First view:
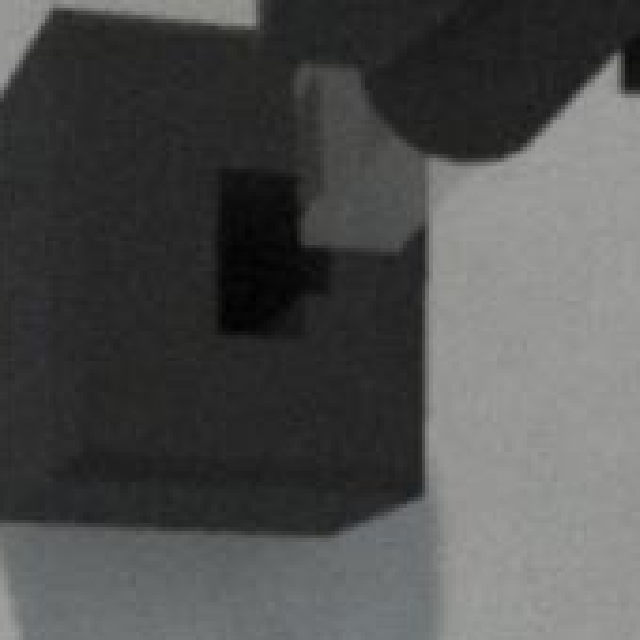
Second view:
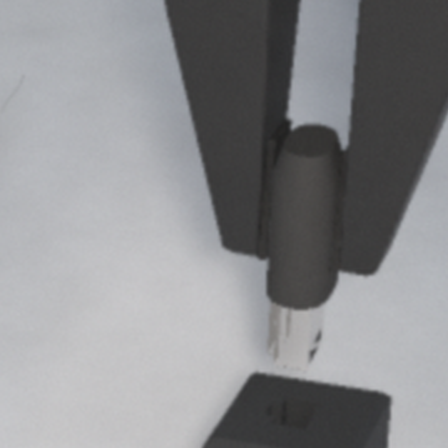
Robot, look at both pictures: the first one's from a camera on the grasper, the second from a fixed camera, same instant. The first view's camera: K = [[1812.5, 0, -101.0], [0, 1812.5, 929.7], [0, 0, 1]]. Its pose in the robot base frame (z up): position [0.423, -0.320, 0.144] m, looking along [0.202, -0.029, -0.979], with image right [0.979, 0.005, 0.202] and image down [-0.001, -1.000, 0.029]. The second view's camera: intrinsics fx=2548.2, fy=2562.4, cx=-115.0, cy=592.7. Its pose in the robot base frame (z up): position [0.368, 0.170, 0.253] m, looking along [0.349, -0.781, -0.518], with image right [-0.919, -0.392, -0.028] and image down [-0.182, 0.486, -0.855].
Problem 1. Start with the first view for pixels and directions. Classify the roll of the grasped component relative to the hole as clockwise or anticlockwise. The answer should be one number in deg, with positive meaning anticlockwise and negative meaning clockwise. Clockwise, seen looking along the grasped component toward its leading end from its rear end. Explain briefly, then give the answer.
Across its leading end, its midline runs from (280, 161) to (407, 170)
Matched to the hole, that would run from (280, 161) to (407, 170)
So it's rolled about 0°
=> 0

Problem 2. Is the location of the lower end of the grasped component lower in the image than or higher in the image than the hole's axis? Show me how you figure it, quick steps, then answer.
Leading end at (344, 166), hole at (261, 254)
Gap along the axis ≈ 13.6 mm
Pushed straight in, it lands at (262, 237)
Its miss has a component of 16.1 px toward the top of the picture
Scale that way ≈ 13.85 px/mm
Offset = 16.1 / 13.85 = 1.2 mm
=> Higher

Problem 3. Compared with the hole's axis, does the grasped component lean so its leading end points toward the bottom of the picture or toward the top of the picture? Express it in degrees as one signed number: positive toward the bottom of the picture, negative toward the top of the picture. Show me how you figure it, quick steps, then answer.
Leading end at (344, 166)
10 mm back along its center line: (412, 79)
If it were straight, that would be at (418, 102)
The difference has a component of 23.5 px toward the top of the picture
At about 16.82 px/mm, that's 23.5 / 16.82 = 1.4 mm
Its rear end leans asin(1.4 / 10) = 8° that way, so its leading end points toward the bottom of the picture
=> +8

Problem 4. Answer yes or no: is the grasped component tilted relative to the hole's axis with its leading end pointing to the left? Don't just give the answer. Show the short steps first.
Leading end at (344, 166)
10 mm back along its center line: (412, 79)
If it were straight, that would be at (418, 102)
The difference has a component of 4.8 px to the left
At about 15.38 px/mm, that's 4.8 / 15.38 = 0.3 mm
Its rear end leans asin(0.3 / 10) = 2° that way, so its leading end points to the right
=> No

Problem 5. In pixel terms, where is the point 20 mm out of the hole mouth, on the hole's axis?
(389, 146)

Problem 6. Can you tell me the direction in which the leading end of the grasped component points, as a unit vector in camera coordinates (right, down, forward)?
[-0.17, 0.11, 0.98]

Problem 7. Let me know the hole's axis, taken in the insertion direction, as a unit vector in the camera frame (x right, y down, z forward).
[-0.20, -0.03, 0.98]

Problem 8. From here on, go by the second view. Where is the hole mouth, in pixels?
(295, 412)

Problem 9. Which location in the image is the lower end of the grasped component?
(298, 353)

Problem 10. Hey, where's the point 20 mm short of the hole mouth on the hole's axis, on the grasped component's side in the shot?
(301, 320)

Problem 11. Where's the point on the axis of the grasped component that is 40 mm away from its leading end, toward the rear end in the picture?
(308, 172)

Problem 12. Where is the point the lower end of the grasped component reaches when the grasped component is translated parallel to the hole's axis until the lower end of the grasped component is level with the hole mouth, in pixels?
(294, 415)
